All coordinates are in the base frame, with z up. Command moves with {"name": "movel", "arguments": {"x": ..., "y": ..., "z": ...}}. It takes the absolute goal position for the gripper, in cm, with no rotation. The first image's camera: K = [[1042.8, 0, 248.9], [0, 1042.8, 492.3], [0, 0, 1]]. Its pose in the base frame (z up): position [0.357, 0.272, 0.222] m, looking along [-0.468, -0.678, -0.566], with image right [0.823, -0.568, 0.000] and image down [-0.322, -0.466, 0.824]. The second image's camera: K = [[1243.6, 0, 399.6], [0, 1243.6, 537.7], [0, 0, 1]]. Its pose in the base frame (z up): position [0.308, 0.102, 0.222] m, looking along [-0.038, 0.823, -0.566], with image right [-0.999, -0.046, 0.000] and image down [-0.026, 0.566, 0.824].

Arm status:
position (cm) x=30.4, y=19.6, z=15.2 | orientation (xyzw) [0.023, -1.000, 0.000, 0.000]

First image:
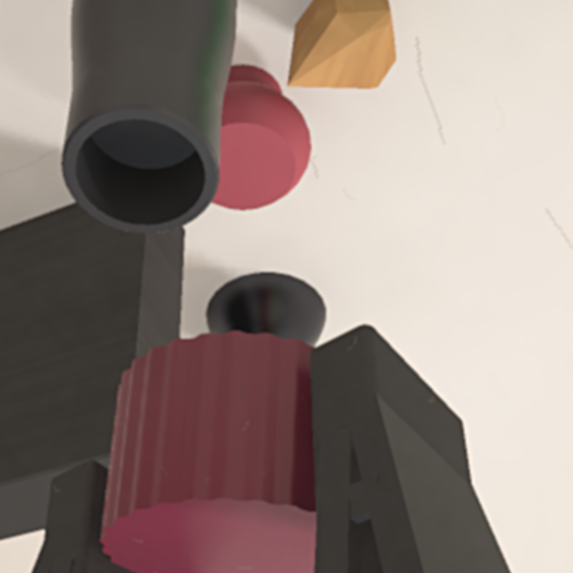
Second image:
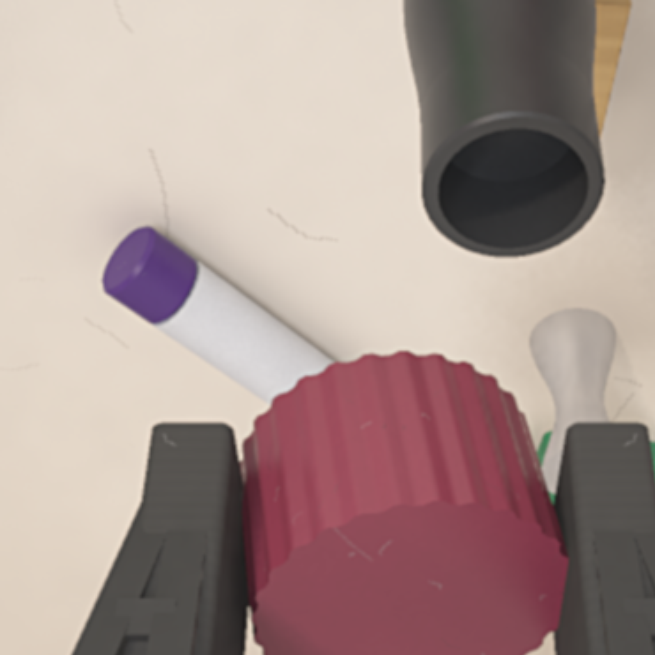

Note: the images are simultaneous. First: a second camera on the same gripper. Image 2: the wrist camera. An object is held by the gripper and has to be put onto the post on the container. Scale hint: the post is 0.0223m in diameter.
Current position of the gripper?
x=30.4, y=19.6, z=15.2
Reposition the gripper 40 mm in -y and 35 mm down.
{"name": "movel", "arguments": {"x": 30.4, "y": 15.6, "z": 11.7}}
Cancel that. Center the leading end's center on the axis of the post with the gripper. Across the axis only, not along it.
{"name": "movel", "arguments": {"x": 28.9, "y": 20.0, "z": 15.2}}
